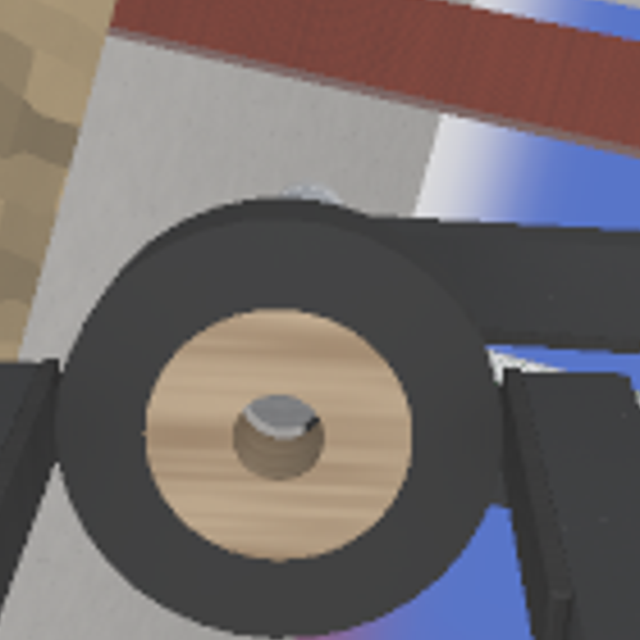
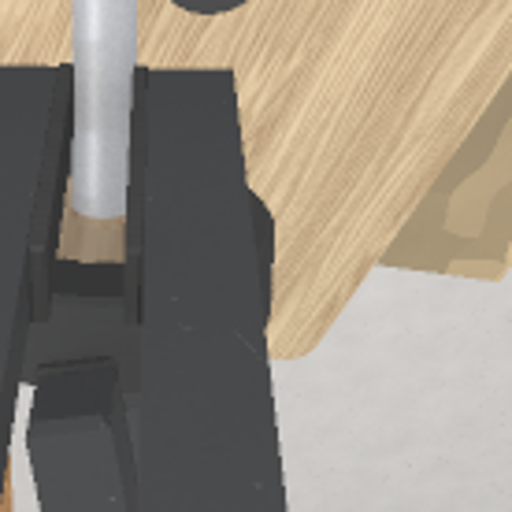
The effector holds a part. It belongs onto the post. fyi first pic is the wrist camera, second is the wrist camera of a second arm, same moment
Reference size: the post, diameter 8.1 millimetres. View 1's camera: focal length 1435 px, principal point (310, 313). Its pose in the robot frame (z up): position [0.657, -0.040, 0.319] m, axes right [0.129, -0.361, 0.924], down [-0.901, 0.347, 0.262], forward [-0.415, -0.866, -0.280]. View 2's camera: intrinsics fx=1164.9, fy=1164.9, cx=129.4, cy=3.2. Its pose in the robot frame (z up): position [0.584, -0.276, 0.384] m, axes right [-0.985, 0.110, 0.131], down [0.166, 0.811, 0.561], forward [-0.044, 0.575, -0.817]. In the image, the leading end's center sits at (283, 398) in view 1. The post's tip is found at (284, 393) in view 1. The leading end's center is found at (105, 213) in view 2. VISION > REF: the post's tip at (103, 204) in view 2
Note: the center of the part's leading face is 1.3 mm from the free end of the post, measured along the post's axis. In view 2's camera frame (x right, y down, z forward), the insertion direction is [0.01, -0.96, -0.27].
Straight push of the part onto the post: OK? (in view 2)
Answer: Yes. It's lined up and straight, so push it straight on.
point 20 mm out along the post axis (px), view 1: (275, 461)
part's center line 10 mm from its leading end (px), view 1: (279, 430)
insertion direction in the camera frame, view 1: [0.02, -0.27, 0.96]
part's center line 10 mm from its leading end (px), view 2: (104, 282)
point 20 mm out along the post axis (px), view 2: (103, 340)
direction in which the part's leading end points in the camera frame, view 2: [0.01, -0.96, -0.27]
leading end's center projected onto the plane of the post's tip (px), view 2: (105, 204)
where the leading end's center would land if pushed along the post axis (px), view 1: (284, 394)
